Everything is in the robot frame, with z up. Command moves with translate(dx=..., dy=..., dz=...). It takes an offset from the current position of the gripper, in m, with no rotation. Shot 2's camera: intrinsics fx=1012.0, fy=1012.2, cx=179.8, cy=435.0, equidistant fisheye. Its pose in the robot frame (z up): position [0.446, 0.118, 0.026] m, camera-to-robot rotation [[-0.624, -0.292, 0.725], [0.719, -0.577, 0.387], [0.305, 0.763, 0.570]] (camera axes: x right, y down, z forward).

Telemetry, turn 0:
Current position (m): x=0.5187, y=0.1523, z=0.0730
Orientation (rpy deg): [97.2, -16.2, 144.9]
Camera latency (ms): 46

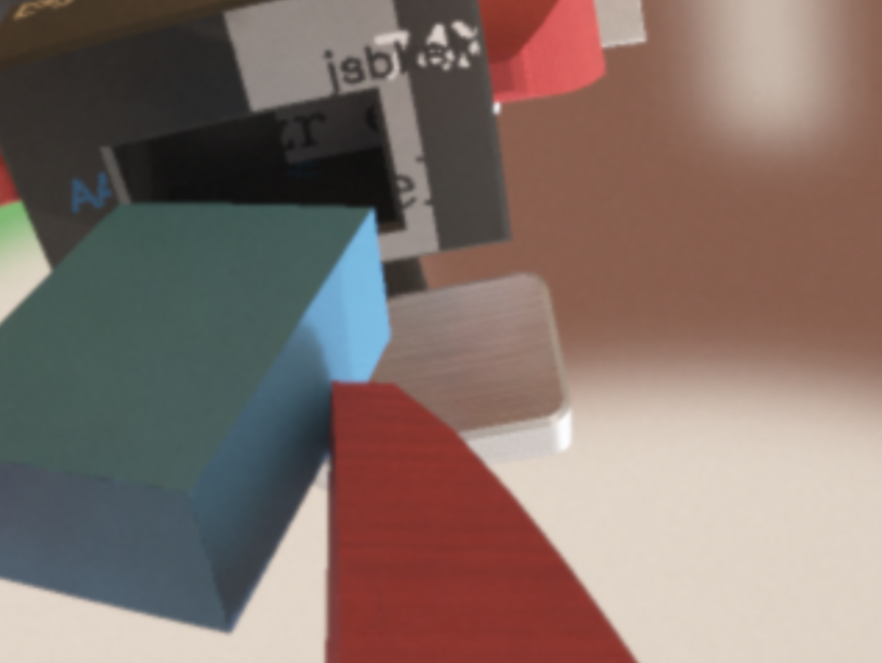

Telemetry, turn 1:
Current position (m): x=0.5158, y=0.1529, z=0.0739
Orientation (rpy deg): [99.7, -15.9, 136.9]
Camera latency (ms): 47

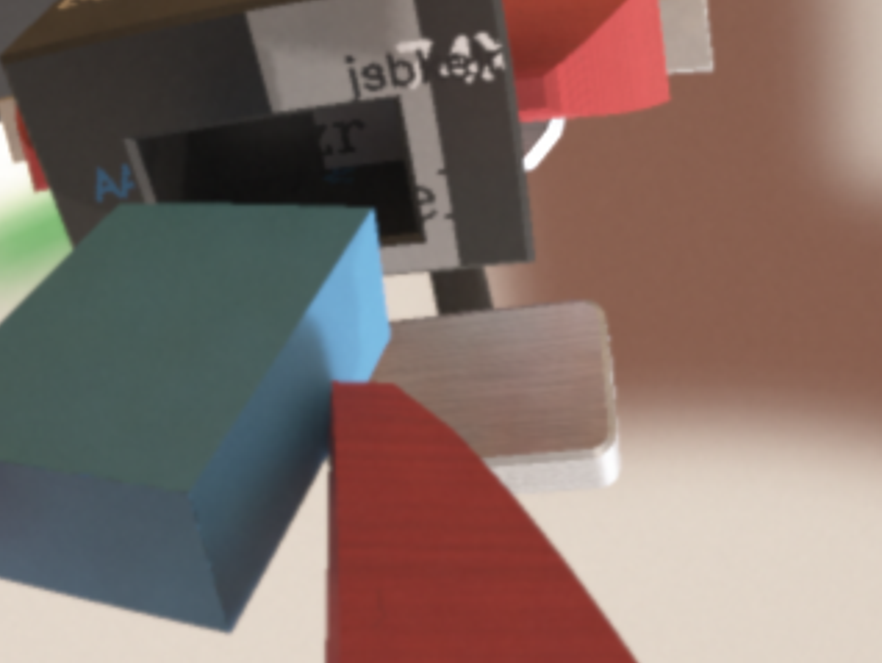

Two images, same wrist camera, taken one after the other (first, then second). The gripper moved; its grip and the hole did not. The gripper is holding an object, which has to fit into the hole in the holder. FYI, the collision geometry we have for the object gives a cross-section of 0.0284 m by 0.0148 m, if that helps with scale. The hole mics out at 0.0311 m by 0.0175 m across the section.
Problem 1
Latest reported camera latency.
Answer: 47 ms
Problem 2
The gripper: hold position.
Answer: translate(dx=0.0000, dy=0.0000, dz=0.0000)
